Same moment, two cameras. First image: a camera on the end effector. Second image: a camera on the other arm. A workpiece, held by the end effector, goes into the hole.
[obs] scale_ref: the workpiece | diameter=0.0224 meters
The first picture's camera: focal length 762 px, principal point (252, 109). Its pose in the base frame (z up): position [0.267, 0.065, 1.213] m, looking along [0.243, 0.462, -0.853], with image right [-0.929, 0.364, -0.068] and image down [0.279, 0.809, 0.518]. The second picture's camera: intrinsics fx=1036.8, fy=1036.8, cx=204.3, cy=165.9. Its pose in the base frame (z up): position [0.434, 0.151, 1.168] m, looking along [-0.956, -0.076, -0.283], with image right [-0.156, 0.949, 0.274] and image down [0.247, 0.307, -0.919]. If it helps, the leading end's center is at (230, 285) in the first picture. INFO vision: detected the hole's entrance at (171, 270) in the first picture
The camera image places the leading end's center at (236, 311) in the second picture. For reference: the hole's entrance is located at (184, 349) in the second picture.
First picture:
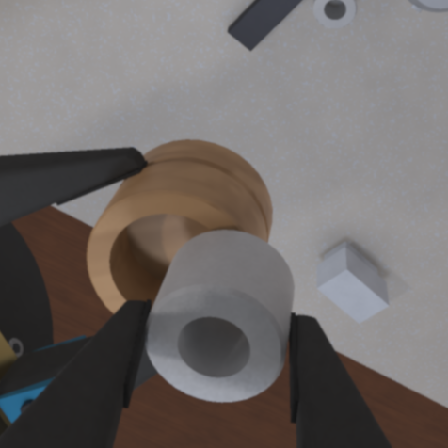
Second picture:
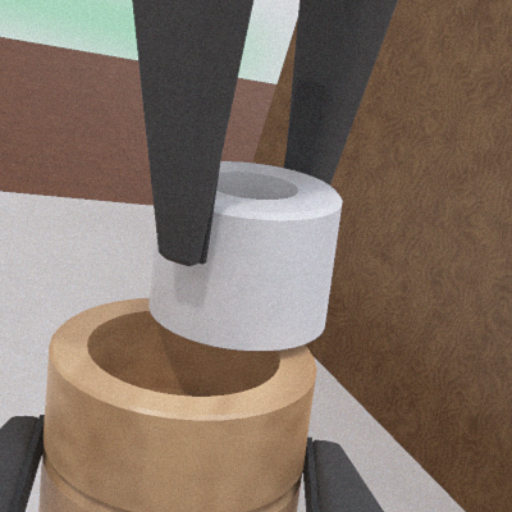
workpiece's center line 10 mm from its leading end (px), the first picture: (221, 320)
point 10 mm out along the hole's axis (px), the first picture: (157, 303)
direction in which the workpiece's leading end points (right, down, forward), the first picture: [0.13, -0.36, 0.92]
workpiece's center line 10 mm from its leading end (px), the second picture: (245, 237)
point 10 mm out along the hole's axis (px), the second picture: (192, 270)
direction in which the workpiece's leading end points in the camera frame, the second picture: [-0.10, 0.96, 0.26]
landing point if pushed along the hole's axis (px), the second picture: (235, 323)
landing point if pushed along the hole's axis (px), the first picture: (232, 280)
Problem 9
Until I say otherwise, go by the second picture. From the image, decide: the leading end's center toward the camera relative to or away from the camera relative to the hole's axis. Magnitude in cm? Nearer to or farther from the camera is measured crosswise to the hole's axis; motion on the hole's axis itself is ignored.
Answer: 0.93 cm away
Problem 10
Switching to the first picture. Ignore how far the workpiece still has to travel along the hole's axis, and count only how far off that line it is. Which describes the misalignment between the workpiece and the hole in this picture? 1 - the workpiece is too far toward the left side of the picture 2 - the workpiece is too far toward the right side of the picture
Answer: 2
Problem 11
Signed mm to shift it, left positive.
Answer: 10.8 mm
